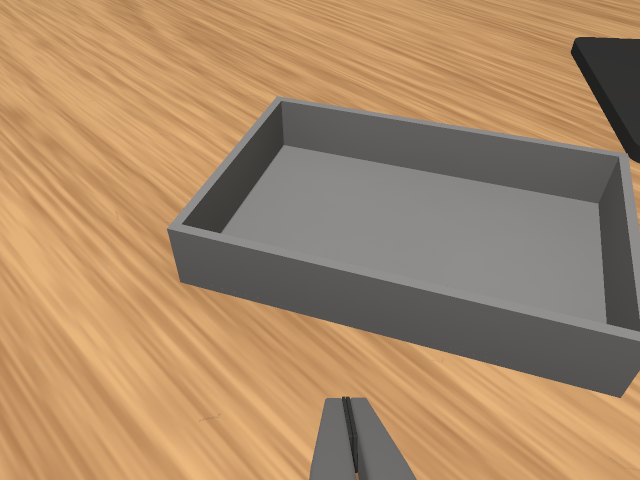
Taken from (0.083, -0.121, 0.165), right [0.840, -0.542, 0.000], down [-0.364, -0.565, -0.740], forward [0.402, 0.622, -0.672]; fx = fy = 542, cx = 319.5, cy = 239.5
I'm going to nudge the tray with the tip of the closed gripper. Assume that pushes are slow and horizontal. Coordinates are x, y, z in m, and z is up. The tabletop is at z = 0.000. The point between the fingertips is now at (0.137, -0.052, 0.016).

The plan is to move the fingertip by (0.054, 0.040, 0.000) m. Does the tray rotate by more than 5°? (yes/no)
no

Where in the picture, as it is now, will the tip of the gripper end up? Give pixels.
(400, 265)

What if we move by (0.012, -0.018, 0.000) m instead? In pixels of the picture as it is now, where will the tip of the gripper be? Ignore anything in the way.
(416, 438)

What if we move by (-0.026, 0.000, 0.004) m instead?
(270, 449)

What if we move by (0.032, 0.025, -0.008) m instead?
(377, 327)
